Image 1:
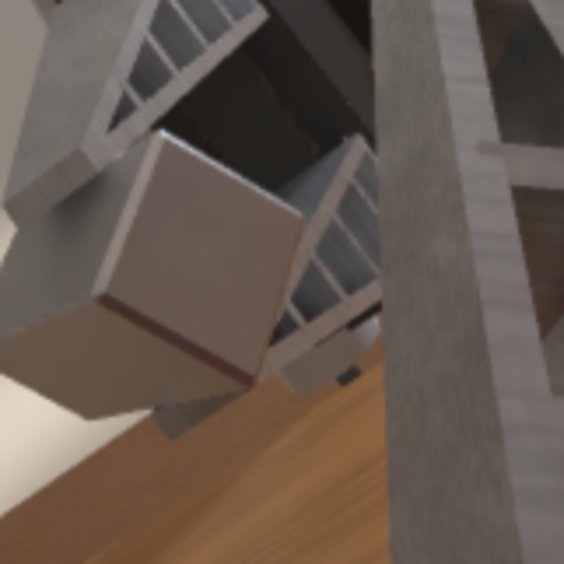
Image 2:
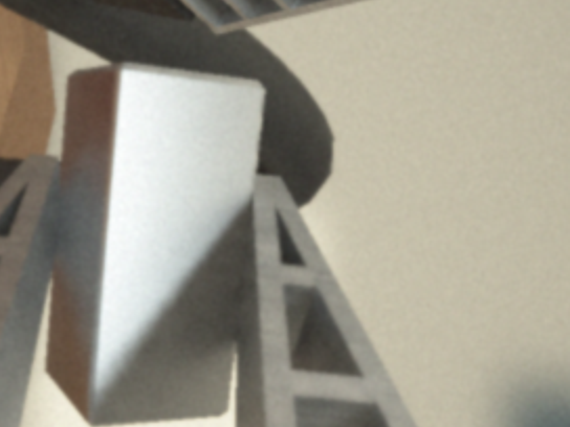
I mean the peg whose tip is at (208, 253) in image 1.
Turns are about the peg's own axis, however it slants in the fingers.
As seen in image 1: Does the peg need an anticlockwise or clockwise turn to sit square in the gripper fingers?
clockwise

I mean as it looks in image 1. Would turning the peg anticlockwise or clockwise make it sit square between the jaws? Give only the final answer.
clockwise

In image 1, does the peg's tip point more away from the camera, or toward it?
toward

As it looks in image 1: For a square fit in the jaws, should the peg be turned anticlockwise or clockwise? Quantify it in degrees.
26 deg clockwise
